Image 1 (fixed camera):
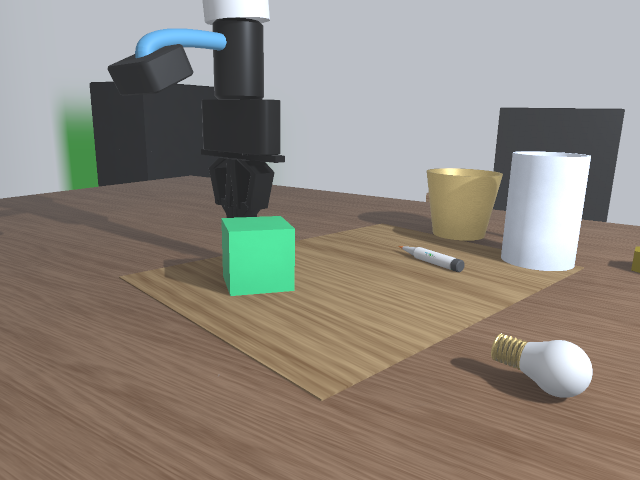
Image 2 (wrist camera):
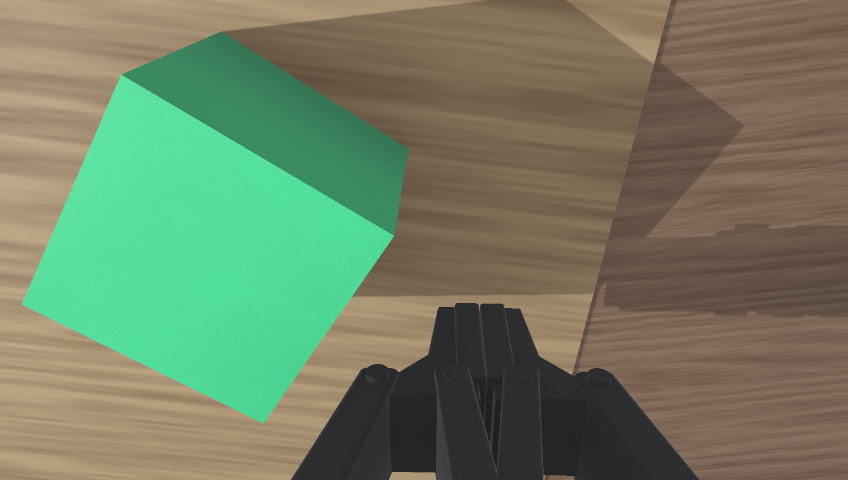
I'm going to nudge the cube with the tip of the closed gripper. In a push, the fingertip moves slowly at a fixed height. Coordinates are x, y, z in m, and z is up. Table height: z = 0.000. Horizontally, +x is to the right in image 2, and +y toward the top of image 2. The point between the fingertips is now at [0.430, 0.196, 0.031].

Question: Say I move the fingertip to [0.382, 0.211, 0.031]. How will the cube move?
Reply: It slides, and turns clockwise by about 35° (seen from above).
